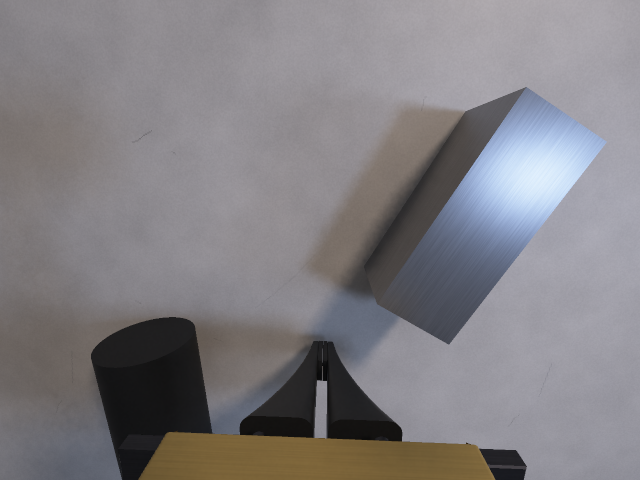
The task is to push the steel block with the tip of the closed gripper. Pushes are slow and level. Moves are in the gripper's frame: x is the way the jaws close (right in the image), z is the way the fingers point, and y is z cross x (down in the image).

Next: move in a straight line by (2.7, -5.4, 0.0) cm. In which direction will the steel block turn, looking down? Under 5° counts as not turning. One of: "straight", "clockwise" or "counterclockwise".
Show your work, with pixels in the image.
The push goes from (322, 350) to (384, 245).
In the image, it goes mostly up.
The center of mass is at (457, 218). Projected to the push's height, it's at (443, 212).
The push's line passes left of the center of mass.
Pushing up, left of the center of mass, turns it clockwise.
Answer: clockwise

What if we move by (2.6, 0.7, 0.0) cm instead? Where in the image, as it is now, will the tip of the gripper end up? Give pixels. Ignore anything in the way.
(374, 364)

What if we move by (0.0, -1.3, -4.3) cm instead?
(321, 389)

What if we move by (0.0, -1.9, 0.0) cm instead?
(323, 315)

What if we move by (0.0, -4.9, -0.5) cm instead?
(325, 258)

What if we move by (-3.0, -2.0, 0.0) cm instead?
(262, 311)
